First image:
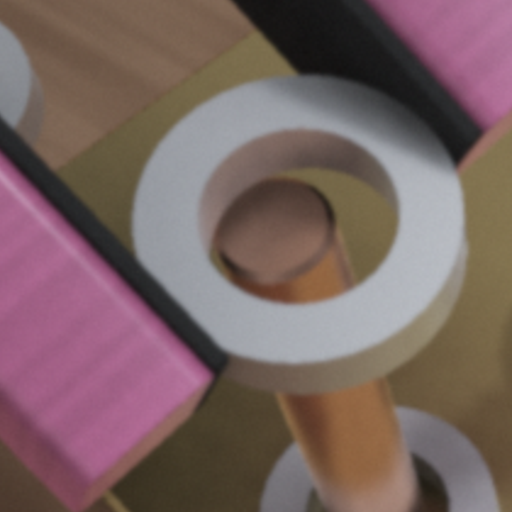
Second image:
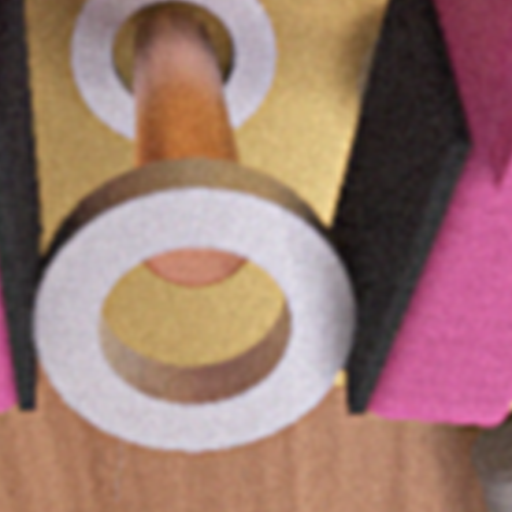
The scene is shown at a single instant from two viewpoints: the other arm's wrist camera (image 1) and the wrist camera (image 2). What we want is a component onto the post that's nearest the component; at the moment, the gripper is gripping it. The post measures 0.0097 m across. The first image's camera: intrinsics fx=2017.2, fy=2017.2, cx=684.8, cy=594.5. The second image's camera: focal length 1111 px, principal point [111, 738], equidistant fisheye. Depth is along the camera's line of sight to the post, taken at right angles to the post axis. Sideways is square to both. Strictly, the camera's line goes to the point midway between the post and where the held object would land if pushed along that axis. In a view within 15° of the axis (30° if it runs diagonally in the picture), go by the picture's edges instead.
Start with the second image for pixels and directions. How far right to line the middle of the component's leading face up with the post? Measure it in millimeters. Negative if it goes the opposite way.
1

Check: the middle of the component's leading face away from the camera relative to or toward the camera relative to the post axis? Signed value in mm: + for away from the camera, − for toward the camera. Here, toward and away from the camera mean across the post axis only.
4

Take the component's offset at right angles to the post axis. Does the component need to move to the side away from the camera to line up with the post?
No

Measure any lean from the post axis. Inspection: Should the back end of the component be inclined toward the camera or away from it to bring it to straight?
The back end should be inclined 4.4° toward the camera.

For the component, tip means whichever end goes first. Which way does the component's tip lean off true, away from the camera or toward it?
Toward

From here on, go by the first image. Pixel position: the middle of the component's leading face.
[308, 252]

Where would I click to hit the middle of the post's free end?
[272, 225]

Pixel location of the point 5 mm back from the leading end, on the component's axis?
[300, 219]

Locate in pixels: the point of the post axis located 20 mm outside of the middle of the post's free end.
[213, 65]

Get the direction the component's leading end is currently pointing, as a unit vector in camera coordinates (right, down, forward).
[-0.06, 0.34, 0.94]

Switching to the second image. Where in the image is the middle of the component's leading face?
[191, 291]

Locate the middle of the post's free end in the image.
[195, 236]

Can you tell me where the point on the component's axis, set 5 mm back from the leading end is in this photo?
[195, 325]

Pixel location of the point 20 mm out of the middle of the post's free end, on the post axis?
[209, 368]

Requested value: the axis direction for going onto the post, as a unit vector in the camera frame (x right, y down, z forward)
[0.02, -0.77, 0.63]

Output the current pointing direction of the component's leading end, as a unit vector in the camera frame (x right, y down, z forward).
[0.00, -0.82, 0.57]

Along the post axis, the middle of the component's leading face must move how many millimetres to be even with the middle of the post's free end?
1 mm

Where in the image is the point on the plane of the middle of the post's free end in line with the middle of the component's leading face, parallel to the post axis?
[190, 285]

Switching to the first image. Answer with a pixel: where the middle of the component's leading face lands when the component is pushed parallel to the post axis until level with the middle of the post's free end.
[310, 259]

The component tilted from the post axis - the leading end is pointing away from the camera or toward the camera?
away
